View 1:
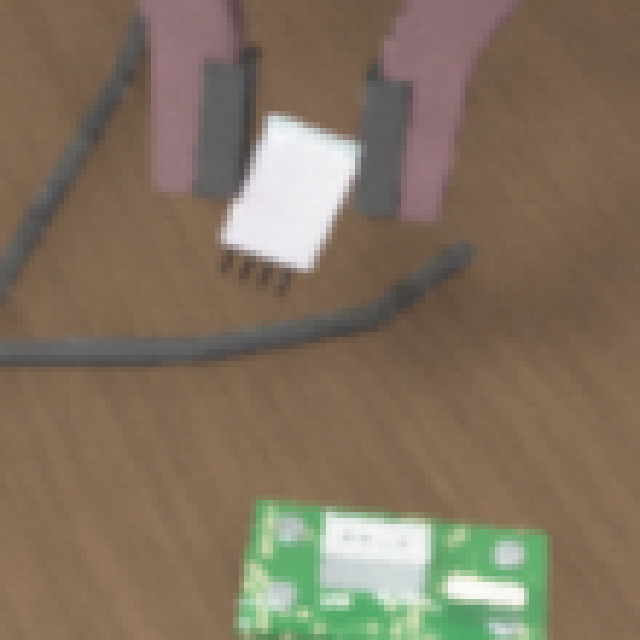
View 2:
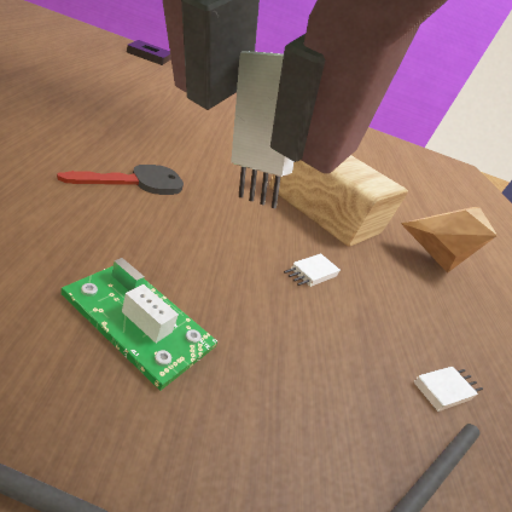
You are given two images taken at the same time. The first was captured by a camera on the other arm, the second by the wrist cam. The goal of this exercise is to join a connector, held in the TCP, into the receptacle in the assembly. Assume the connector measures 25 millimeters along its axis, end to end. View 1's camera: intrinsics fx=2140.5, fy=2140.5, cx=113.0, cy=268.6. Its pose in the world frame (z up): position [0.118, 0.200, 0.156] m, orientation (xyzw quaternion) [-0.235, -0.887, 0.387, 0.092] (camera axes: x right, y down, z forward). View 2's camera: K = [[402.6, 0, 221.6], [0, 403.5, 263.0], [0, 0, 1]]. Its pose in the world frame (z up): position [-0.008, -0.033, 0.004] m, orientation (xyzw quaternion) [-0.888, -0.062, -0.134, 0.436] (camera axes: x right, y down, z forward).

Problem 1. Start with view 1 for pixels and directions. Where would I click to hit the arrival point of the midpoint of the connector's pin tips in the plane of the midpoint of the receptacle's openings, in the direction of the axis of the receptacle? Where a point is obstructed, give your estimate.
[243, 514]
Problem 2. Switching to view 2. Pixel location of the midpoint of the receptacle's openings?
[151, 303]
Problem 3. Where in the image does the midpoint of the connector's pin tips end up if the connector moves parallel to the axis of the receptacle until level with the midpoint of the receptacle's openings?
[197, 350]
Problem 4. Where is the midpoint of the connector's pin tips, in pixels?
[256, 202]
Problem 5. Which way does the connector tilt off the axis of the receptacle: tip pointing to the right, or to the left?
Right
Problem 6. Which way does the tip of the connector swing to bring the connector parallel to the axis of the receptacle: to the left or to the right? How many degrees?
14° left
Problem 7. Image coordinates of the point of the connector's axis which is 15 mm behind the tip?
[266, 120]
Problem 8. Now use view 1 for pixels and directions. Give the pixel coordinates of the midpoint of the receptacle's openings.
[375, 539]
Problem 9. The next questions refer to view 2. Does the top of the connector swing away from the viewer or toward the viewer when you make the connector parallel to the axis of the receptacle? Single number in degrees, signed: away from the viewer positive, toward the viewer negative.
-8
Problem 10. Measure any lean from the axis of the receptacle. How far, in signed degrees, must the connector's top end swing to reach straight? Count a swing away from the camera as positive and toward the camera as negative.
-8°
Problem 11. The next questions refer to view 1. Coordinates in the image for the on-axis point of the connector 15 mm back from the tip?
[287, 200]
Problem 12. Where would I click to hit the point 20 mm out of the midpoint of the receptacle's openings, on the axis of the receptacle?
[385, 442]
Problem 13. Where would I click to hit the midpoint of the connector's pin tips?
[251, 283]
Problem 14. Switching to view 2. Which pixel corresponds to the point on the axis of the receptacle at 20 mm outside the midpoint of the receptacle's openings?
[167, 247]
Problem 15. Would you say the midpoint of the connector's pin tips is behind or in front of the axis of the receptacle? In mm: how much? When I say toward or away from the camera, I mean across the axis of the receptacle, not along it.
11.1 mm in front
